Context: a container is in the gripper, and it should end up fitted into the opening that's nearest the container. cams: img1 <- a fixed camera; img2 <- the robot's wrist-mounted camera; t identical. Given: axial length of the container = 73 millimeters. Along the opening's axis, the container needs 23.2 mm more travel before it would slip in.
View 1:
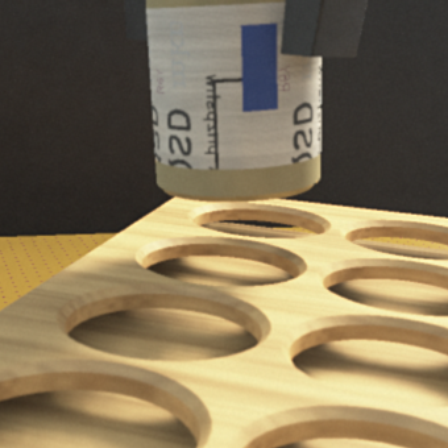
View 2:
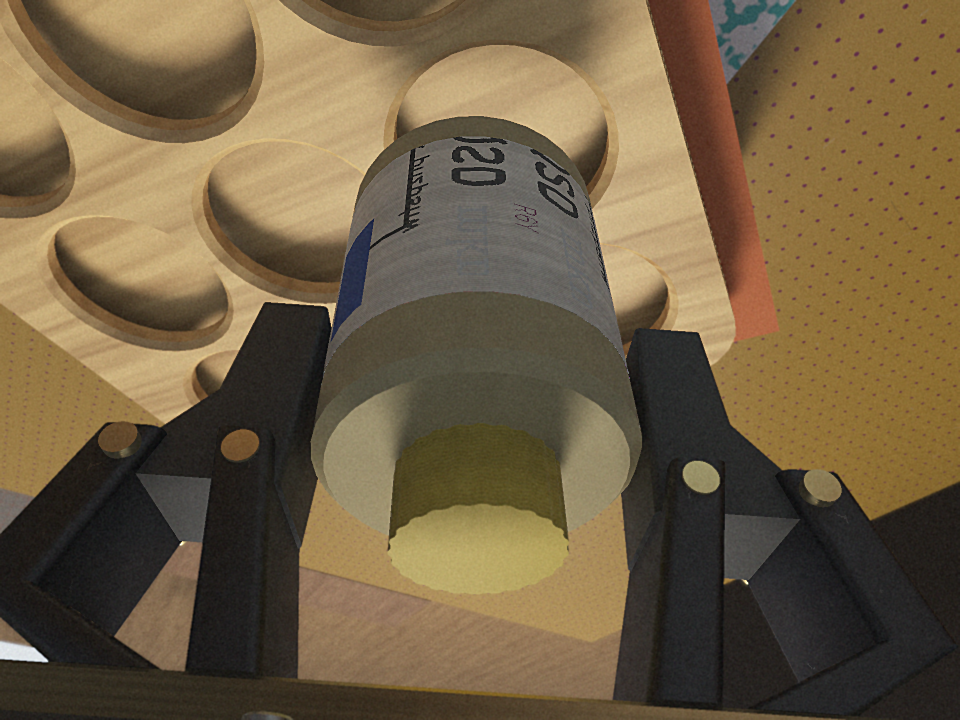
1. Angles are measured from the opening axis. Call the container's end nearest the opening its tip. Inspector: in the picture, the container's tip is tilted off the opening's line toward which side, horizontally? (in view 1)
Right
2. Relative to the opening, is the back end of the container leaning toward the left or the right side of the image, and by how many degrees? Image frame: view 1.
Toward the left side, 5.8 degrees
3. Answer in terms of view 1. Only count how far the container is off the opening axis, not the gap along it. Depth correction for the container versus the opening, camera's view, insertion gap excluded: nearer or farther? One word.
farther
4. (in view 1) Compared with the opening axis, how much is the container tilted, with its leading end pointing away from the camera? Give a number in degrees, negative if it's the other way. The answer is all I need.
0.6
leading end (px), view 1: (238, 185)
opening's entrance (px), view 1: (221, 258)
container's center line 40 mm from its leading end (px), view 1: (234, 38)
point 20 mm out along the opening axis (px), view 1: (225, 193)
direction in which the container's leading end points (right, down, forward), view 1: [0.05, 0.93, 0.36]
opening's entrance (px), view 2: (500, 155)
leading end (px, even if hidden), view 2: (473, 221)
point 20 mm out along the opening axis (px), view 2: (496, 213)
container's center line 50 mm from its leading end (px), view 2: (476, 415)
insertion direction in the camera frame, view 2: [0.05, -0.77, 0.64]
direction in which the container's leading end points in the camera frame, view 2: [-0.02, -0.72, 0.69]
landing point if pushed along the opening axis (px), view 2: (479, 153)
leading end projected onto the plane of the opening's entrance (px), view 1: (232, 262)
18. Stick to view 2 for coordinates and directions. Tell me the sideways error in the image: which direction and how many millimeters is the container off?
Left, 4.6 mm
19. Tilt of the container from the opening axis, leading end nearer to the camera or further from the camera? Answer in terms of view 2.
further
